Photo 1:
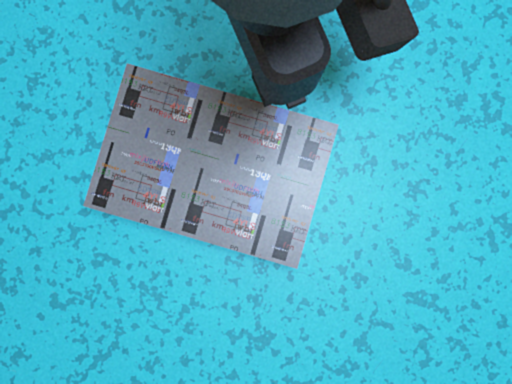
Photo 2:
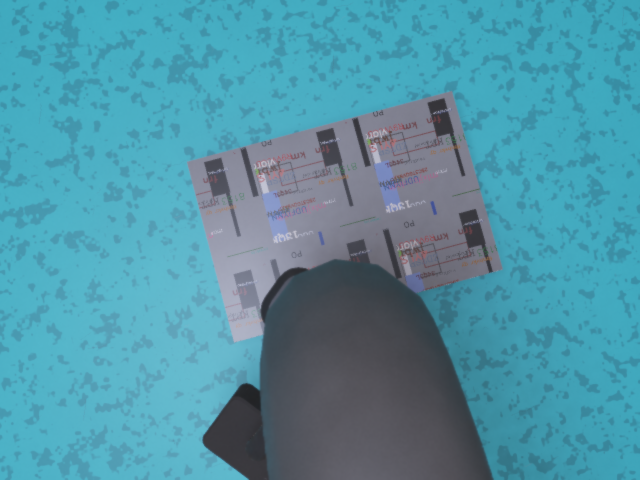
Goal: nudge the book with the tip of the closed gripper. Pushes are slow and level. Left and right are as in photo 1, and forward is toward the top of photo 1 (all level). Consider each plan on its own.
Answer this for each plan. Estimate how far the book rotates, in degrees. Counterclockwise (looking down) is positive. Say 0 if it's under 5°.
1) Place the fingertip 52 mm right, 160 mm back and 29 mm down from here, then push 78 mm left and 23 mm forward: -19
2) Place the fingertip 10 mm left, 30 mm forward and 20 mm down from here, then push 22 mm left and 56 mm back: 0
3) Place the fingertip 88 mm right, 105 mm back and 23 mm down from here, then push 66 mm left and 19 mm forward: 0
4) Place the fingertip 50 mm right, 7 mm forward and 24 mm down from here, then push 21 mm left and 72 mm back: -22
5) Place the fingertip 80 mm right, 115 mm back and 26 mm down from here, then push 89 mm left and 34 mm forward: 0
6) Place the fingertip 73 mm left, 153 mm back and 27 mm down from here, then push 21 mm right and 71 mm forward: 0
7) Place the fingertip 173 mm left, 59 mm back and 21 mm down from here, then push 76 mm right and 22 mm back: 14
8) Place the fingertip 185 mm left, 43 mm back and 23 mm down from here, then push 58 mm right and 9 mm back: 0
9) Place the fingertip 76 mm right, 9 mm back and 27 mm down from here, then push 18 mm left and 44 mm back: -11
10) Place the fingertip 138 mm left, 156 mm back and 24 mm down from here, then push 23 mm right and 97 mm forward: -26
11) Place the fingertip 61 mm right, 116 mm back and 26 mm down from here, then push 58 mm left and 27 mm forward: 0
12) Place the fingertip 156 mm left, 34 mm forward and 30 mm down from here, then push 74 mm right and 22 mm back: -15
